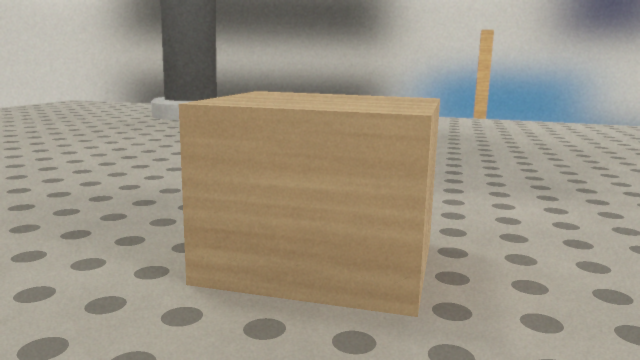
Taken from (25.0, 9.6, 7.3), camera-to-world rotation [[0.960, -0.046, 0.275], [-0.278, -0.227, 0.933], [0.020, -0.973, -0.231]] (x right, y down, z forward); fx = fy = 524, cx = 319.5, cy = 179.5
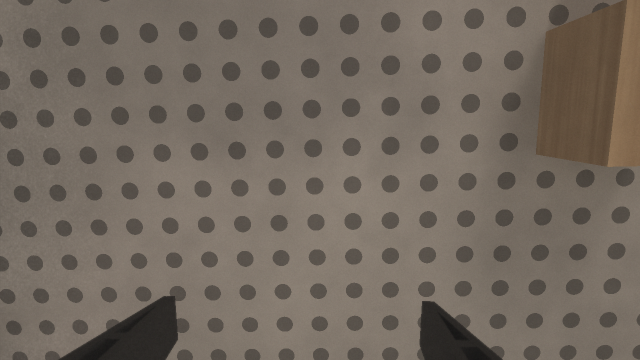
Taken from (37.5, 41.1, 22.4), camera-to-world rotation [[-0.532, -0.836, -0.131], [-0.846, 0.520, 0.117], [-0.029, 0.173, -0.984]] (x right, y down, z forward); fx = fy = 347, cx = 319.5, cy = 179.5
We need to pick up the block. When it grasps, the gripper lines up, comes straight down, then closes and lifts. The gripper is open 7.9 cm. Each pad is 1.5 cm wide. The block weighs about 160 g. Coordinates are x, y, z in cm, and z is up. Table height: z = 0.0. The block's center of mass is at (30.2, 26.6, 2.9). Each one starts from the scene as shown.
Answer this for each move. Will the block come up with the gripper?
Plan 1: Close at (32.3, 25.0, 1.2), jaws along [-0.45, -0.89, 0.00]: Yes.
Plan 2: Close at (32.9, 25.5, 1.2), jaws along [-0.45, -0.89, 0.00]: Yes.
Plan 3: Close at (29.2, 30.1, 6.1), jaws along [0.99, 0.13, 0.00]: No.
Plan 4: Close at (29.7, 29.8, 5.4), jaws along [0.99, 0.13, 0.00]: No.
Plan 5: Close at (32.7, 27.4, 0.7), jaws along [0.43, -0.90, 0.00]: No.
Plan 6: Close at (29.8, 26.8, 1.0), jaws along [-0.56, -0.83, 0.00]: Yes.
